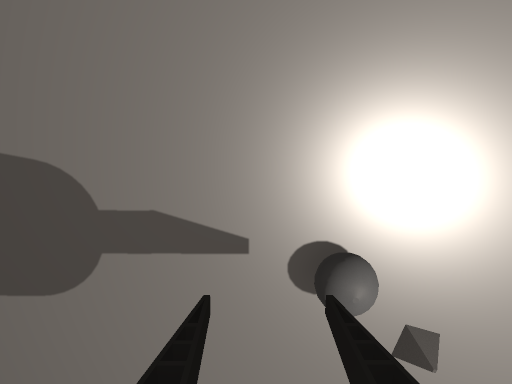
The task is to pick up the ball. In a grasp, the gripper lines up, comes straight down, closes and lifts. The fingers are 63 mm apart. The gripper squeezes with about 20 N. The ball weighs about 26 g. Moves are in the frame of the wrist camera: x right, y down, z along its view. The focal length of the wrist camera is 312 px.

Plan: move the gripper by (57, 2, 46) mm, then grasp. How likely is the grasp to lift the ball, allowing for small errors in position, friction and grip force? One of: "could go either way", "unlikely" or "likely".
likely

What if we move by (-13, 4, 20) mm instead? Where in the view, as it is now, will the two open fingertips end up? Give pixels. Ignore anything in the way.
(194, 298) and (297, 298)

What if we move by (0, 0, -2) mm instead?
(209, 305) and (326, 305)

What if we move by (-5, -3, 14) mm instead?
(205, 289) and (311, 289)

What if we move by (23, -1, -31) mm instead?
(252, 327) and (392, 326)
